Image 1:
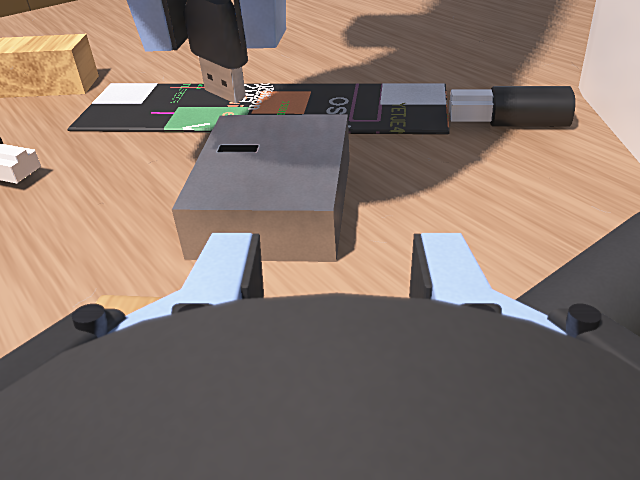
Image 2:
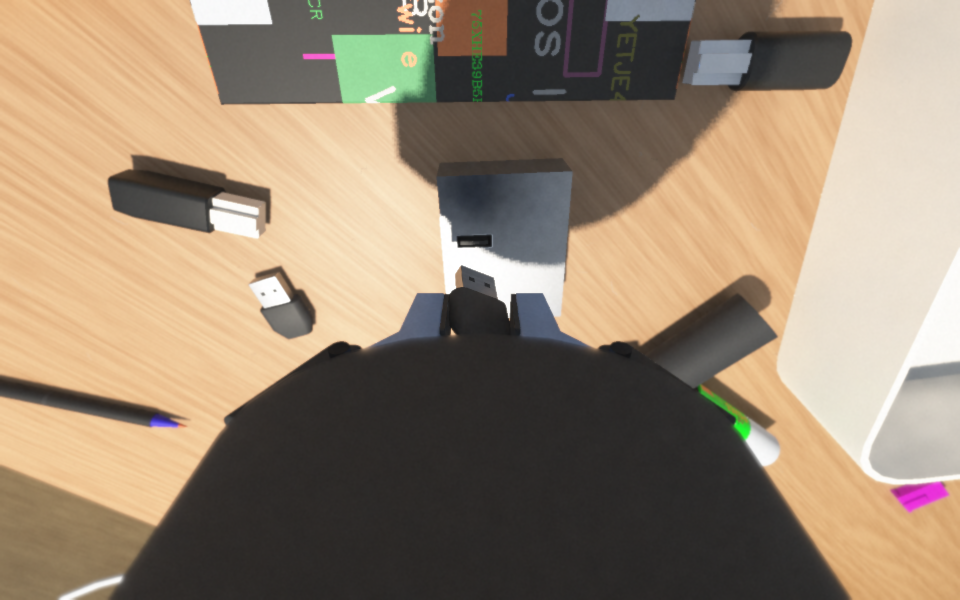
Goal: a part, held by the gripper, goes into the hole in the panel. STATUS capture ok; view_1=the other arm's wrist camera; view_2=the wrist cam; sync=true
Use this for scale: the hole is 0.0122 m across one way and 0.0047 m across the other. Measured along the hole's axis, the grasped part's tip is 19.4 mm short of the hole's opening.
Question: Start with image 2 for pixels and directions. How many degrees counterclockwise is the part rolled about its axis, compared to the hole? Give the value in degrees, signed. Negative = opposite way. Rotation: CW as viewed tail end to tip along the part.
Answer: -31
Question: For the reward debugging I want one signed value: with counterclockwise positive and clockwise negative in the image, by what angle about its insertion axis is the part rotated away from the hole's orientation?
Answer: -31°
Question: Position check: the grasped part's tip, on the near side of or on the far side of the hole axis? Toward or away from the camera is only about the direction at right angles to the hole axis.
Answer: Far side
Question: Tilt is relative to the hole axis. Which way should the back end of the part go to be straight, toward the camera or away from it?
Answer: Toward the camera, by 10°.
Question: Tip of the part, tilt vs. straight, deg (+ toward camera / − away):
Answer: 10°
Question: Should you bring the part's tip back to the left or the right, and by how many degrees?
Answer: The right, 4°
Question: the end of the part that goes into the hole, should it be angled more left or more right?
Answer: right
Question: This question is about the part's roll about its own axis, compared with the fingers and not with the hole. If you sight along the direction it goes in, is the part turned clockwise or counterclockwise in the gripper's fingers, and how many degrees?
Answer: Clockwise, 29 degrees
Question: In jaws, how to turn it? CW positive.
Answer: -29°
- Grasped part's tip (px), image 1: (225, 93)
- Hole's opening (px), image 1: (238, 148)
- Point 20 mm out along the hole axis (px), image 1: (228, 87)
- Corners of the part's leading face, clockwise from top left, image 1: (204, 90), (215, 82), (246, 96), (235, 104)
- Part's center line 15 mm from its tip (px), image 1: (217, 46)
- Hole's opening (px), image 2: (474, 241)
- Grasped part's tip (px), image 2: (474, 275)
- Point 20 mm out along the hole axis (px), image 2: (474, 268)
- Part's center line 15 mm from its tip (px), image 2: (478, 308)
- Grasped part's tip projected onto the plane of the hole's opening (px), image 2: (473, 248)
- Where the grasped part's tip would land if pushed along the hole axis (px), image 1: (235, 153)
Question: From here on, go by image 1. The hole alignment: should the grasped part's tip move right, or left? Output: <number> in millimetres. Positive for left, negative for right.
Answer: -1.0
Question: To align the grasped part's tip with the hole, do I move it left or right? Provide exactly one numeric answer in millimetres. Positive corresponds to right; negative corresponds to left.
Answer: +1.0
